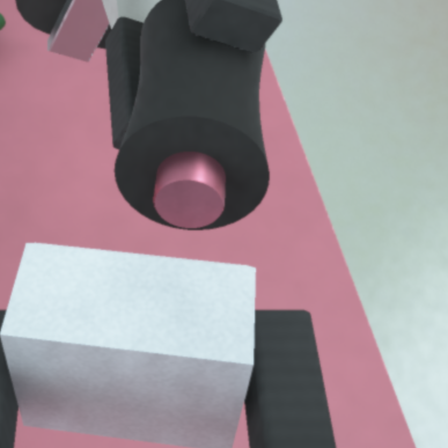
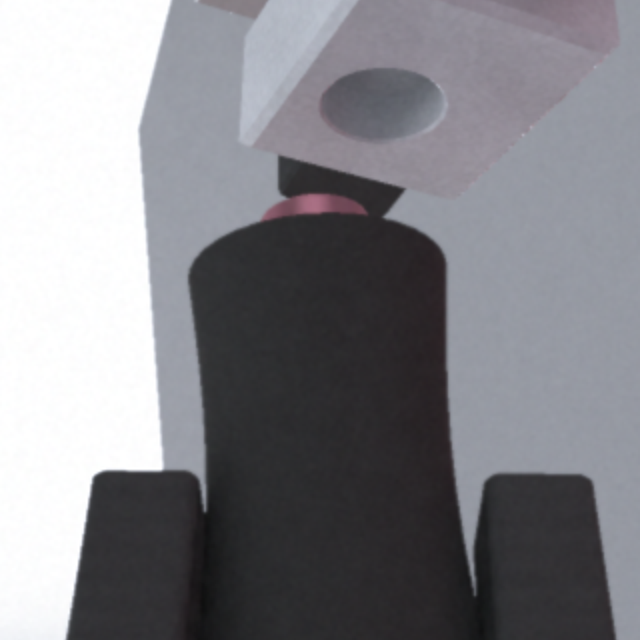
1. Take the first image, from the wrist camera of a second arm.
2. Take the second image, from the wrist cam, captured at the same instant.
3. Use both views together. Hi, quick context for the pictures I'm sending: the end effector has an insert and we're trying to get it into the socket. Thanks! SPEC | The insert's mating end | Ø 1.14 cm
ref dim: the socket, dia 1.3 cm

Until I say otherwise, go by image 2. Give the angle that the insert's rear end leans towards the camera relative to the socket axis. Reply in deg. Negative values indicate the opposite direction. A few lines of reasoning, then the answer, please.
Tip at [314, 221]
30 mm back along its center line: [332, 509]
If it were straight, that would be at [308, 508]
The difference has a component of 1.9 px farther from the camera
At about 3.45 px/mm, that's 1.9 / 3.45 = 0.6 mm
Its rear end leans asin(0.6 / 30) = 1° that way, so its tip points closer to the camera
Final answer: -1
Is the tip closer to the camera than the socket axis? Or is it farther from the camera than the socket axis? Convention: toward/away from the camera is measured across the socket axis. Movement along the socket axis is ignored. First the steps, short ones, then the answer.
Image 2: tip at [314, 221], socket at [383, 107]
Image 1: tip at [188, 204], socket at [153, 294]
Let g be the gap along the axis, d the offset away from image 2's camera, and s the offset to the right in image 2
s ≈ -7.1 mm
In image 2 it looks 11.4 mm out along the axis: 0.81 g + 0.58 d + 0.02 s = 11.4
In image 1 it looks 3.6 mm across the axis (right is positive): 0.92 d - 0.38 s = 3.6
Solving: g = 13.5 mm, d = 1.0 mm
Final answer: farther
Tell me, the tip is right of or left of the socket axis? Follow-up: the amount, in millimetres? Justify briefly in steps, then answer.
Tip at [314, 221], socket at [383, 107]
Gap along the axis ≈ 13.5 mm
Pushed straight in, it lands at [316, 112]
Its miss has a component of 66.6 px left
Scale that way ≈ 9.4 px/mm
Offset = 66.6 / 9.4 = 7.1 mm
Final answer: 7.1 mm left
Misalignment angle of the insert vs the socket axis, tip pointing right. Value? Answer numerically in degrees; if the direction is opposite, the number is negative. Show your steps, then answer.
Tip at [314, 221]
30 mm back along its center line: [332, 509]
If it were straight, that would be at [308, 508]
The difference has a component of 23.5 px right
At about 11.09 px/mm, that's 23.5 / 11.09 = 2.1 mm
Its rear end leans asin(2.1 / 30) = 4° that way, so its tip points left
Final answer: -4
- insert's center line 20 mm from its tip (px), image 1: [195, 125]
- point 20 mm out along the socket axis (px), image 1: [166, 196]
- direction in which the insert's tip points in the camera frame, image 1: [-0.12, 0.68, -0.72]
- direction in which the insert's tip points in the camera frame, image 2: [-0.06, -0.88, 0.47]
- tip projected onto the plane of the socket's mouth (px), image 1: [181, 274]
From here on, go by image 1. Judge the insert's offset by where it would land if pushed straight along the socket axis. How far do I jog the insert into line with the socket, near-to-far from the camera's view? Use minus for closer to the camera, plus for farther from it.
+6.1 mm
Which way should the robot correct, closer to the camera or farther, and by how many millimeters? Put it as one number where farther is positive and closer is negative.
+6.1 mm
